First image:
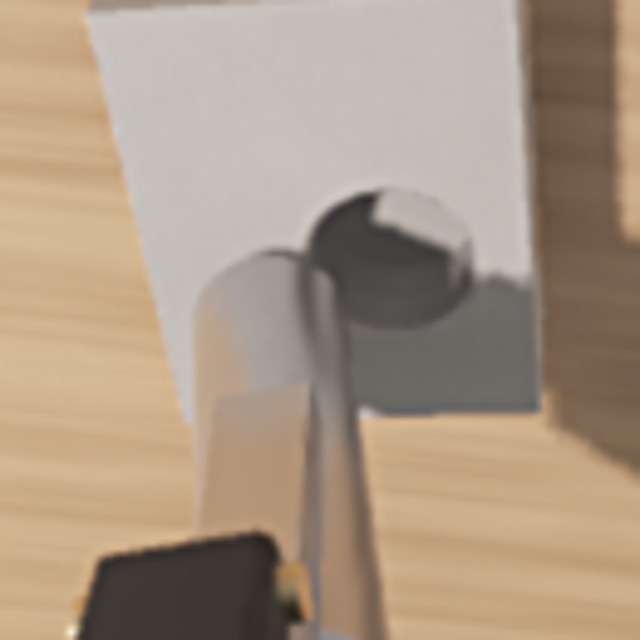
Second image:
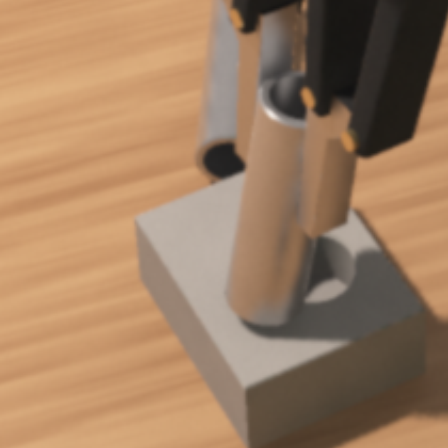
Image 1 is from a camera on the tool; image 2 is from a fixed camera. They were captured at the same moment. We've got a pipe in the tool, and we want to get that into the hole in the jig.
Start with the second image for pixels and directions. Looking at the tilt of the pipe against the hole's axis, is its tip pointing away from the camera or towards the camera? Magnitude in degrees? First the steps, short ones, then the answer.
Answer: If it were straight, the pipe would be seen about 39° from end-on
It's seen about 45° from end-on
Its tail end leans 45 - 39 = 6° away from the camera, so its tip points towards the camera
Answer: 6° towards
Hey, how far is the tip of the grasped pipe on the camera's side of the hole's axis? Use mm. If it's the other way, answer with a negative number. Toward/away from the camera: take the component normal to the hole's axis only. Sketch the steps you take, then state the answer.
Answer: The second image: tip at [264, 295], hole at [312, 266]
The first image: tip at [269, 320], hole at [390, 266]
Let g be the gap along the axis, d the offset away from the second image's camera, and s the offset to the right in the second image
s ≈ -11.6 mm
In the second image it looks -6.5 mm out along the axis: 0.64 g + 0.77 d + 0.01 s = -6.5
In the first image it looks 8.8 mm out along the axis: 0.57 g - 0.8 d + 0.18 s = 8.8
Solving: g = 3.4 mm, d = -11.2 mm
Answer: 11.2
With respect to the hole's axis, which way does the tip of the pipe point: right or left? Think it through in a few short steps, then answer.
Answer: Tip at [264, 295]
50 mm back along its center line: [293, 138]
If it were straight, that would be at [256, 151]
The difference has a component of 37.6 px right
At about 4.48 px/mm, that's 37.6 / 4.48 = 8.4 mm
Its tail end leans asin(8.4 / 50) = 10° that way, so its tip points left
Answer: left
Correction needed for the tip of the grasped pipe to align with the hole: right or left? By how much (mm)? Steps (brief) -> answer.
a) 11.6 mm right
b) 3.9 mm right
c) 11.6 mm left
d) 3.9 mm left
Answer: Tip at [264, 295], hole at [312, 266]
Gap along the axis ≈ 3.4 mm
Pushed straight in, it lands at [264, 305]
Its miss has a component of 49.1 px left
Scale that way ≈ 4.24 px/mm
Offset = 49.1 / 4.24 = 11.6 mm
Answer: a
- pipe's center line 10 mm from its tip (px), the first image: [272, 369]
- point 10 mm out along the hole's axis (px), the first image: [383, 315]
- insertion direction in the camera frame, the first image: [0.11, -0.65, 0.75]
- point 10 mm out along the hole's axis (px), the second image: [311, 238]
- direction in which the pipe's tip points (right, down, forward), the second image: [-0.12, 0.81, 0.57]
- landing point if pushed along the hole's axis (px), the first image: [273, 304]
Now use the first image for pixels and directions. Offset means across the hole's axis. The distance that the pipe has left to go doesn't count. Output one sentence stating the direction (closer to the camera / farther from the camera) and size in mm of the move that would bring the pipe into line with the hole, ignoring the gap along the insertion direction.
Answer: Move it 9.1 mm closer to the camera.
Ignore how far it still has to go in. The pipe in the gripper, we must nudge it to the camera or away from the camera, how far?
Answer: To the camera, 9.1 mm.
